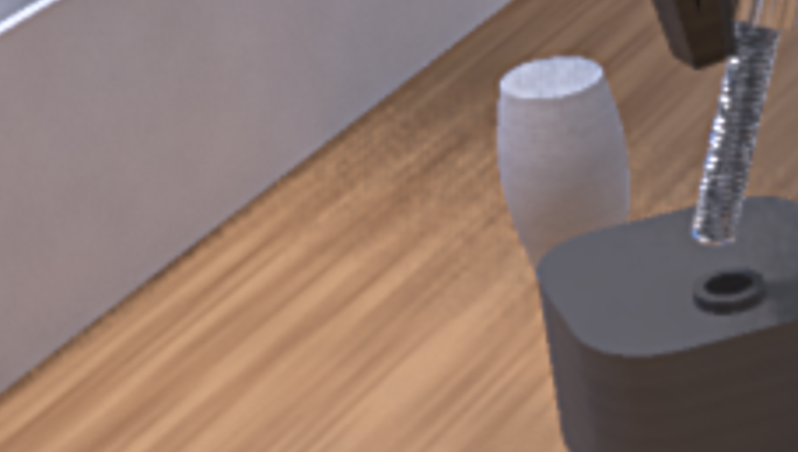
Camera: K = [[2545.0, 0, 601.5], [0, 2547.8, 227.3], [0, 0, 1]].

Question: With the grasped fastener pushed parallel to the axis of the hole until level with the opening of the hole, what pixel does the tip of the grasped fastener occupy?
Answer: [718, 280]

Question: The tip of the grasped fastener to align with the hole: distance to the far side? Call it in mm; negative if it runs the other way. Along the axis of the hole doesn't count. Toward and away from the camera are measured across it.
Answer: -1.3

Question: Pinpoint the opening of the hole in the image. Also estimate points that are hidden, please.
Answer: [728, 284]

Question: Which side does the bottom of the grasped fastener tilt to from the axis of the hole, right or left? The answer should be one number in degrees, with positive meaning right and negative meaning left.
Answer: -17

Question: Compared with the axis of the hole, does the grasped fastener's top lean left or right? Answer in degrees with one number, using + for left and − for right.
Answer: -17

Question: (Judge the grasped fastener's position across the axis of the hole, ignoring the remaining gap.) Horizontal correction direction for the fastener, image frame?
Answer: right

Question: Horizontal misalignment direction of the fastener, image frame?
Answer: left

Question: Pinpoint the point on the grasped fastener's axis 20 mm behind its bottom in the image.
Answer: [742, 100]

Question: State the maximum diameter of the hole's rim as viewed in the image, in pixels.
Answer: 49

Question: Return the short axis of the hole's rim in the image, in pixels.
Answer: 23

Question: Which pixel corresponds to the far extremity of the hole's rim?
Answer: [726, 273]

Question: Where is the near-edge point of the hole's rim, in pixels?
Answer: [729, 295]

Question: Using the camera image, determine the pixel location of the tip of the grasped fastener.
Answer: [712, 236]

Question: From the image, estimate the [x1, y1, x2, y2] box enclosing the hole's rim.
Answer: [703, 272, 752, 295]

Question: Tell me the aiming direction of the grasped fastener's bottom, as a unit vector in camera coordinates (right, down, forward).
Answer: [-0.17, 0.88, 0.44]

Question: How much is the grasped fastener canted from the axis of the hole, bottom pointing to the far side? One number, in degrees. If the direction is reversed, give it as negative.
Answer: +1

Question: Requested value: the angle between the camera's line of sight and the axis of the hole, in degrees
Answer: 63

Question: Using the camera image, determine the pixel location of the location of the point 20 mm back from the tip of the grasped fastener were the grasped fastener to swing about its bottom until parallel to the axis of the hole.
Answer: [696, 98]

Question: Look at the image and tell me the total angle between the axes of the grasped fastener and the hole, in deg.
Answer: 17
